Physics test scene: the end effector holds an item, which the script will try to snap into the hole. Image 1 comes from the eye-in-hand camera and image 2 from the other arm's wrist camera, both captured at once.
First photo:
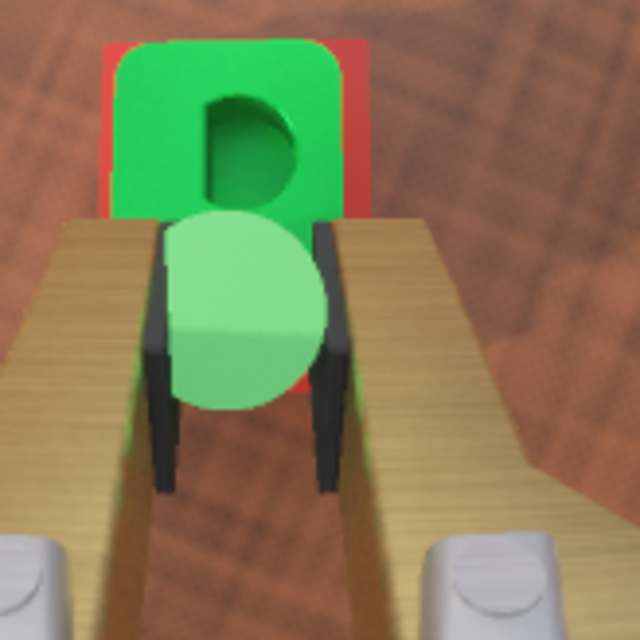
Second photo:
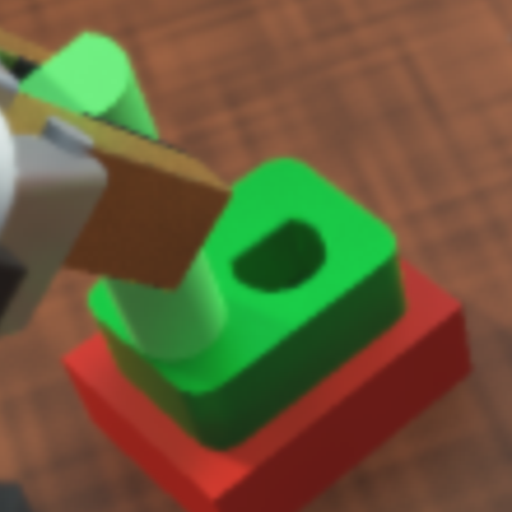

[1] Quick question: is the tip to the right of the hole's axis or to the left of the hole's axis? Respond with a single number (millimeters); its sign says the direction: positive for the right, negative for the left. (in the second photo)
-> -16.3
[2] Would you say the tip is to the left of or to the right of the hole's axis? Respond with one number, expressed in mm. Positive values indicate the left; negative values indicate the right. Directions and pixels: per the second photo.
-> 16.3
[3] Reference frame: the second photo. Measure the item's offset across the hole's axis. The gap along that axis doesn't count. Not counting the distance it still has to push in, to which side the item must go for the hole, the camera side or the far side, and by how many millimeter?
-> To the far side, 7.3 mm.
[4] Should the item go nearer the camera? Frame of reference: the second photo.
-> No
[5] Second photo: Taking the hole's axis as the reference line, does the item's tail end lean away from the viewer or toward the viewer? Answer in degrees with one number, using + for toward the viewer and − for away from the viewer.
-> 4
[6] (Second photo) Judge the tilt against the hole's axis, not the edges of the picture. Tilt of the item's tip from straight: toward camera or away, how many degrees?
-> Away, 4°
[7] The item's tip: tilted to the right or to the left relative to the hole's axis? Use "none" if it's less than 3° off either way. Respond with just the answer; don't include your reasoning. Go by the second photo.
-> none
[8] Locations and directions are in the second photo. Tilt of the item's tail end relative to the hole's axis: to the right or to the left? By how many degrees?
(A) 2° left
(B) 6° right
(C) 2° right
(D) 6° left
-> A
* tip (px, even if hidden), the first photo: x=234, y=299
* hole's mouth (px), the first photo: x=237, y=151
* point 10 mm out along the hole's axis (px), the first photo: x=232, y=133
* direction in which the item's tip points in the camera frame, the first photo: [0.00, 0.01, 1.00]
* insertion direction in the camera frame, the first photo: [0.05, 0.07, 1.00]
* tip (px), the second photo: x=176, y=319
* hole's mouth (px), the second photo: x=277, y=253
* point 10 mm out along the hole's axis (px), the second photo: x=263, y=203
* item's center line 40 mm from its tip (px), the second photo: x=86, y=117
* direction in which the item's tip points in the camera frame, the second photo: [0.08, 0.45, 0.89]
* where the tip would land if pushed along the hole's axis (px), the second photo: x=178, y=323
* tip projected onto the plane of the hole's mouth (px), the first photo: x=235, y=299
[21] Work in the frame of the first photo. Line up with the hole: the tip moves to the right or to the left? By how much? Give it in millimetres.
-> right, 0.3 mm
